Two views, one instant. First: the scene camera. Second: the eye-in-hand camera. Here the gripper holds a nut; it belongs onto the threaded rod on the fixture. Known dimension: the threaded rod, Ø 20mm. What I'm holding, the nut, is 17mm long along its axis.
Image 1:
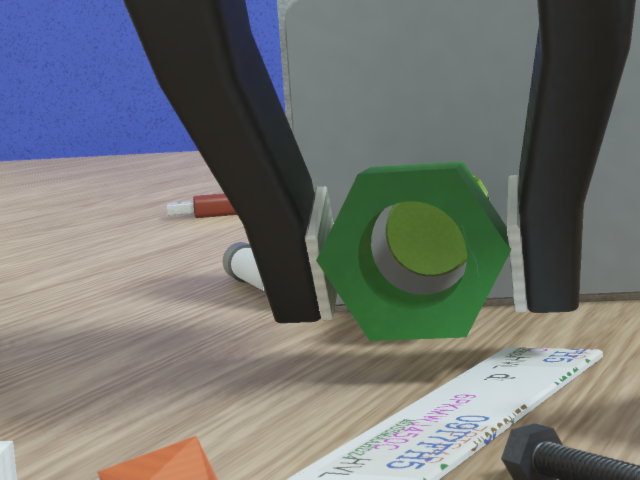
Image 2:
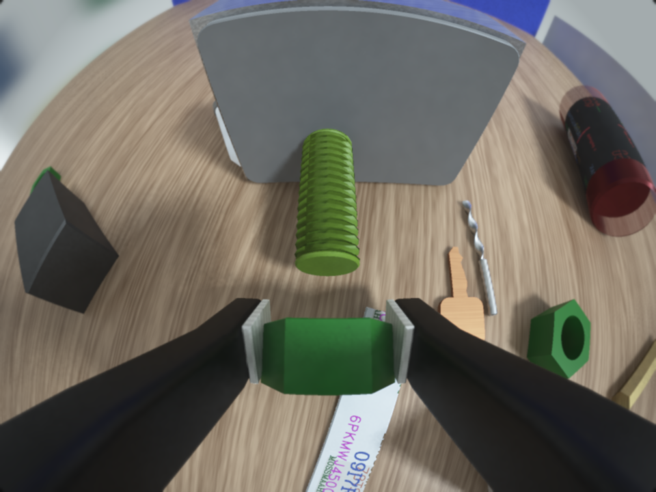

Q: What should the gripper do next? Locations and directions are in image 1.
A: It's lined up and straight, so guide it straight on.
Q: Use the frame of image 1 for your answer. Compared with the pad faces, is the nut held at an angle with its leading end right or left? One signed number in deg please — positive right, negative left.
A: 0
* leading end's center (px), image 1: (422, 243)
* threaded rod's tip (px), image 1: (430, 232)
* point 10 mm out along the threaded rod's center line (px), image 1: (424, 238)
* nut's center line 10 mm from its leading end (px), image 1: (416, 250)
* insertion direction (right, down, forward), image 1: [0.18, -0.13, 0.98]
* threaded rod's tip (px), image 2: (327, 267)
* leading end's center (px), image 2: (328, 325)
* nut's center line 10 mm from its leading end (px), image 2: (328, 360)
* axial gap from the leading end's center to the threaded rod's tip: 17.1 mm
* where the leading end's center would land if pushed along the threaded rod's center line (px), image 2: (328, 267)
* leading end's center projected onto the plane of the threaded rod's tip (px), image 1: (430, 233)
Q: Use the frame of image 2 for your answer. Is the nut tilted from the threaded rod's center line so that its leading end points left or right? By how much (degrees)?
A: 0 deg
